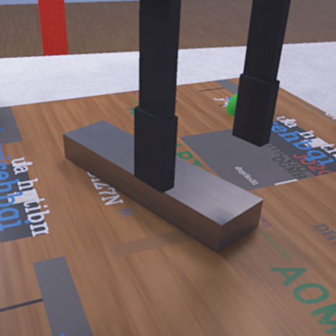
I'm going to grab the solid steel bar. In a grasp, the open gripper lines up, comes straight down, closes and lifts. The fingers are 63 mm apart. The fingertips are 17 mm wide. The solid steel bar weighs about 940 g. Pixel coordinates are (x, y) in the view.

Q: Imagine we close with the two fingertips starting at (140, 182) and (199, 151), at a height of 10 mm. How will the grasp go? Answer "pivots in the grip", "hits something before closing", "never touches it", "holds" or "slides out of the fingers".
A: hits something before closing
